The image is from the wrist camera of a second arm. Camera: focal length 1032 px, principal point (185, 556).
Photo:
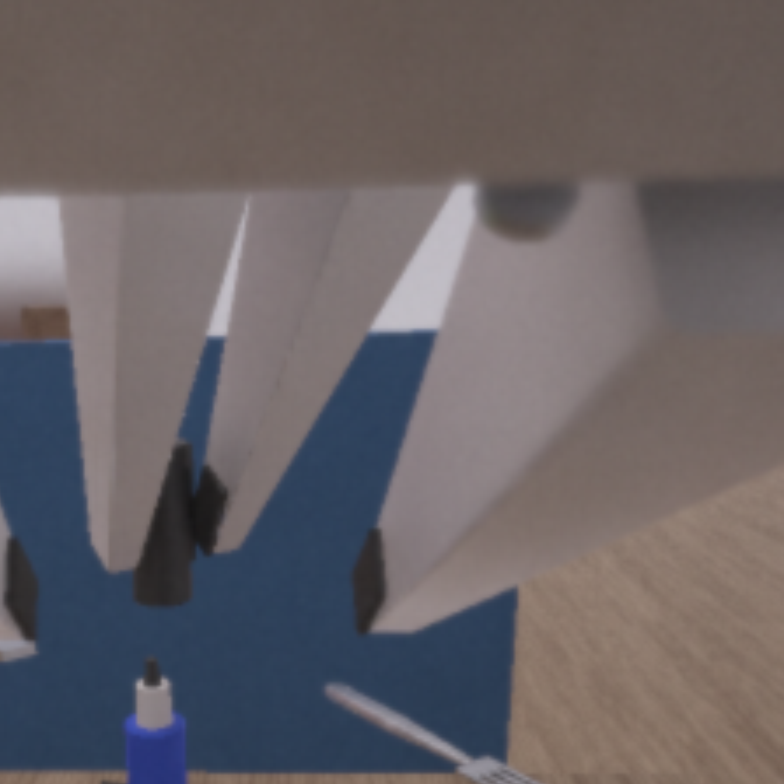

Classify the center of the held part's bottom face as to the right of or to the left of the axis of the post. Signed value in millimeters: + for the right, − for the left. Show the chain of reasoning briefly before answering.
Leading end at (163, 598), post at (151, 659)
Gap along the axis ≈ 13.4 mm
Pushed straight on, it lands at (165, 653)
Its miss has a component of 14.1 px to the right
Scale that way ≈ 4.42 px/mm
Offset = 14.1 / 4.42 = 3.2 mm
Answer: 3.2
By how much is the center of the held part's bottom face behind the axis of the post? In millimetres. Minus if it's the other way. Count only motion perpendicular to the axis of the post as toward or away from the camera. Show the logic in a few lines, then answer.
Leading end at (163, 598), post at (151, 659)
Gap along the axis ≈ 13.4 mm
Pushed straight on, it lands at (165, 653)
Its miss has a component of 4.7 px away from the viewer
Scale that way ≈ 1.69 px/mm
Offset = 4.7 / 1.69 = 2.8 mm
Answer: 2.8
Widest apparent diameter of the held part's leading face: 59 px
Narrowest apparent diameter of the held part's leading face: 19 px
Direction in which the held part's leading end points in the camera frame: [0.03, 0.96, 0.29]
